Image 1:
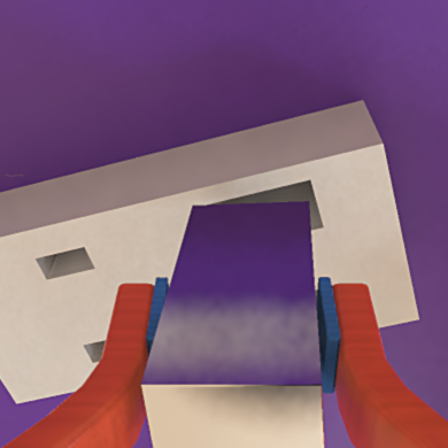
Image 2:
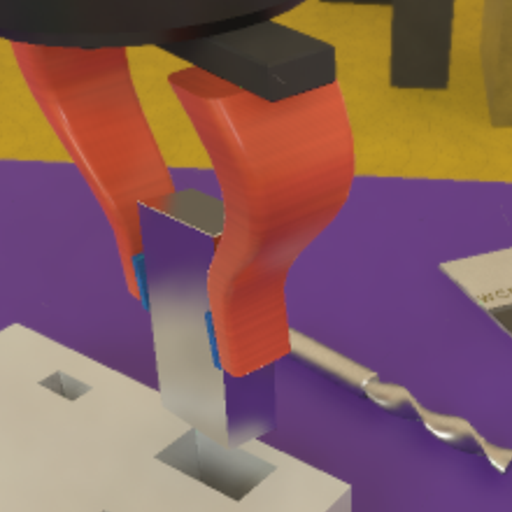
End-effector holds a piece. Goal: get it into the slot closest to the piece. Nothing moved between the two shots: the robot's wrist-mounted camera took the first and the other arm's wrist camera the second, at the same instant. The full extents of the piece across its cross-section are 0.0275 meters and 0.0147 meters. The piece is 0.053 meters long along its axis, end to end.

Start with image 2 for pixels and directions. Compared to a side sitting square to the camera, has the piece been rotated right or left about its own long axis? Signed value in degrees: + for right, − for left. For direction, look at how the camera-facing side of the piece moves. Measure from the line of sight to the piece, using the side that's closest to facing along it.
35
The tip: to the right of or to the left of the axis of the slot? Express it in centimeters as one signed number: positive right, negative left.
0.2
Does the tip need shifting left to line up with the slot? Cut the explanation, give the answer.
yes
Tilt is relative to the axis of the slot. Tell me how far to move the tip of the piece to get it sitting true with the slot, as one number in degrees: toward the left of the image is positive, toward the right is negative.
-2°
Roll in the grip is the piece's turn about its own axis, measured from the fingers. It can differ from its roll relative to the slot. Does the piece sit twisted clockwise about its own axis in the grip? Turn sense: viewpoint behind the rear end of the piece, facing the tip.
no
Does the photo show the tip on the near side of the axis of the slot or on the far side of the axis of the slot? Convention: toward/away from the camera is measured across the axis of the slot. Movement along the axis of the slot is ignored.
far side
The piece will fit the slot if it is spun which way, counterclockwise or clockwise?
counterclockwise
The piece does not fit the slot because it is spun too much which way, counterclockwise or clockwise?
clockwise
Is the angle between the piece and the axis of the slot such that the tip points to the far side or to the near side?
near side
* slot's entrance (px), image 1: [263, 216]
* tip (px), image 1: [252, 229]
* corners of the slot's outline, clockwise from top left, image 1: [202, 205], [310, 179], [323, 227], [219, 251]
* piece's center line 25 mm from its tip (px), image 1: [245, 299]
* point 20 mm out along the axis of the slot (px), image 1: [268, 270]
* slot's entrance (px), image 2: [215, 462]
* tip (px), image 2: [218, 417]
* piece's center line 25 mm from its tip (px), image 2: [211, 327]
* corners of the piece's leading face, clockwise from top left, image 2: [161, 406], [209, 387], [276, 428], [228, 451]
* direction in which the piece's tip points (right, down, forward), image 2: [-0.04, 0.83, 0.56]
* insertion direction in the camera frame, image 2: [-0.04, 0.76, 0.65]
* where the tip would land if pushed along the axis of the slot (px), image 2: [222, 449]
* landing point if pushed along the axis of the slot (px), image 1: [251, 203]
